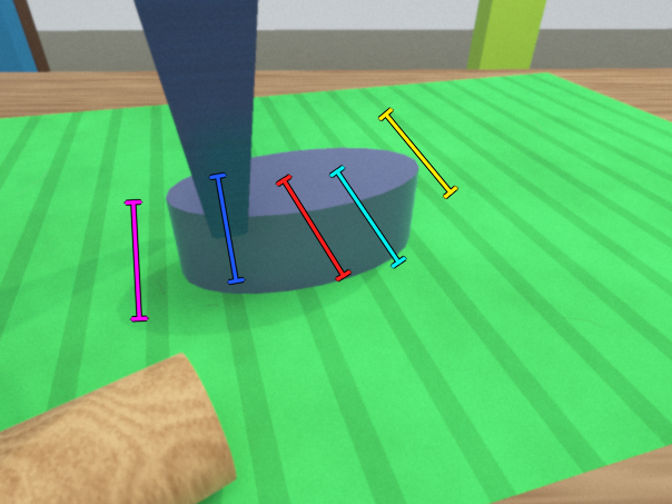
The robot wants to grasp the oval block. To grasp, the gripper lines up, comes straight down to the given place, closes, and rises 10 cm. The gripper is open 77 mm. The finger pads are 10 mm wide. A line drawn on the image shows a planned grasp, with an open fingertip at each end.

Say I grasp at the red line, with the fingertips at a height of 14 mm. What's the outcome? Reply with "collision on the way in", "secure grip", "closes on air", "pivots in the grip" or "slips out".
secure grip
